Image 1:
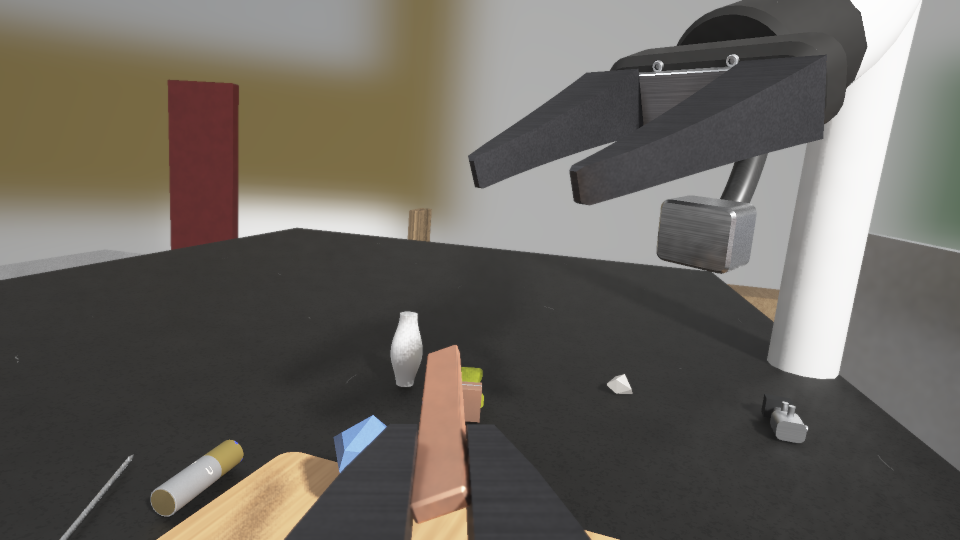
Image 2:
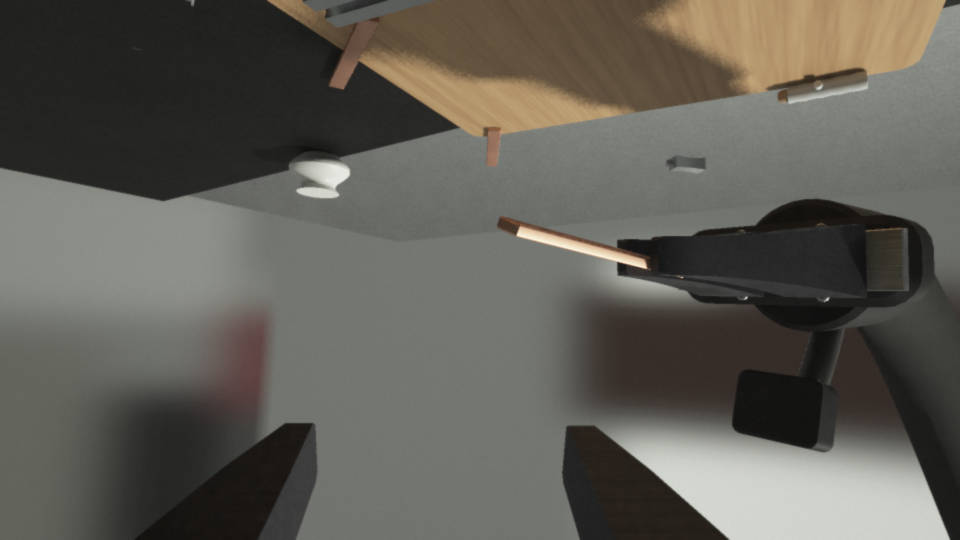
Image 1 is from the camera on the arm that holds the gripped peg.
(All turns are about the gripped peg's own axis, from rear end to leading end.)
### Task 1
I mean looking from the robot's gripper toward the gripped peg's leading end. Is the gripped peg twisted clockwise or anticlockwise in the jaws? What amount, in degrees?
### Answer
Anticlockwise, 20.8°
